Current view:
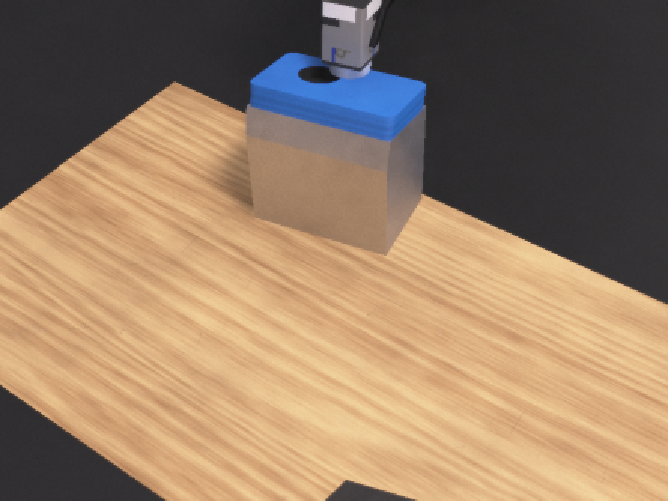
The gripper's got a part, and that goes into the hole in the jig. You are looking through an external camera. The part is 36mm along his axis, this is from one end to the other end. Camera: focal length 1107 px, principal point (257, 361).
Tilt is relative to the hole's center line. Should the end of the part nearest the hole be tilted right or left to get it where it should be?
left
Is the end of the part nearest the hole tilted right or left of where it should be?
right
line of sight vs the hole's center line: 67°
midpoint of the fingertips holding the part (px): (349, 41)
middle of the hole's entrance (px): (319, 74)
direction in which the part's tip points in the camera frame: [0.02, 0.75, 0.66]
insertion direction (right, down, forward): [-0.03, 0.79, 0.61]
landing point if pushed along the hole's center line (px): (349, 71)
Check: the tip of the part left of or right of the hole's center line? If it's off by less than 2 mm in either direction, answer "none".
right
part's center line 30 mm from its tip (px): (352, 8)
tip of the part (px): (349, 69)
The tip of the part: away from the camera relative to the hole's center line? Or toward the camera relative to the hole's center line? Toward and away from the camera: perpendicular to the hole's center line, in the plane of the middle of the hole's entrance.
away
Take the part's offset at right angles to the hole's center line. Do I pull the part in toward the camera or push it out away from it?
Pull it in toward the camera, 5 mm.
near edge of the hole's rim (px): (318, 83)
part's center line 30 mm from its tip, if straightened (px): (354, 6)
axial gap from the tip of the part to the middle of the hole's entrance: 0.1 cm
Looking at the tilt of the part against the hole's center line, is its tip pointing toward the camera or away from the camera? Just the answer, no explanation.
away
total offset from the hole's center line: 1.5 cm
